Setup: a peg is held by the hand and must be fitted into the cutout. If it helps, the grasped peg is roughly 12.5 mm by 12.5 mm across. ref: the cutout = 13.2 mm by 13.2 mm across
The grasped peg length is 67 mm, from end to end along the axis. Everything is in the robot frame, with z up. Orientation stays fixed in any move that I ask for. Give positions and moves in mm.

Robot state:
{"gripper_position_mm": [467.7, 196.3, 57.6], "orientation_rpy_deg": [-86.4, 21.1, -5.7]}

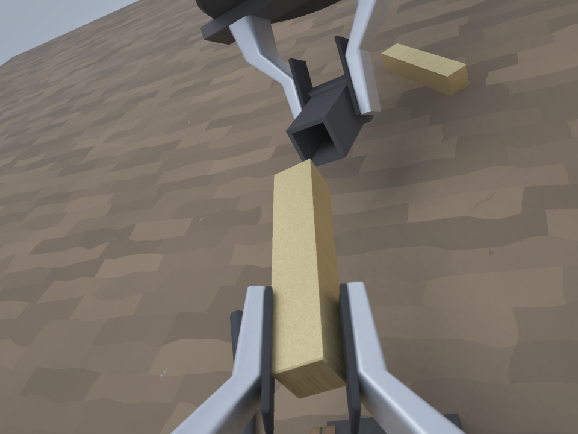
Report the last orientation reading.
[-86.4, 21.1, -5.7]

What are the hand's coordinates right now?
[467.7, 196.3, 57.6]
